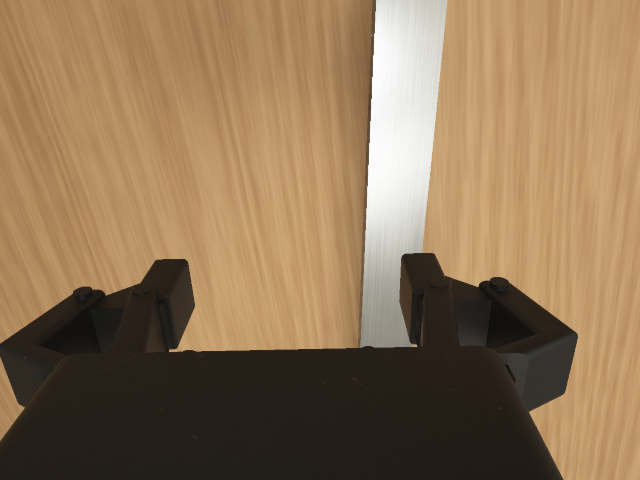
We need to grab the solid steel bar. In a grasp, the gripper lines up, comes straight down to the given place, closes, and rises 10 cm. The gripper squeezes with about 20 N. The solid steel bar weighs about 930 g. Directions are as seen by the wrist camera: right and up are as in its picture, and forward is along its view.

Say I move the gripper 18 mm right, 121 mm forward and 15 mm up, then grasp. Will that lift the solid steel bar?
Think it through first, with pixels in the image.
Open fingertips: (282, 236) and (396, 234)
Their height above the table: 15 mm
Way in: a finger hits the solid steel bar at (413, 248).
Answer: No.

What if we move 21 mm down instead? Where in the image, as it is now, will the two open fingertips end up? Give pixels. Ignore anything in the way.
(192, 352) and (399, 348)

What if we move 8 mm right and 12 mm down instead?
(218, 322) and (426, 317)

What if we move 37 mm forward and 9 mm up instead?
(217, 250) and (383, 246)
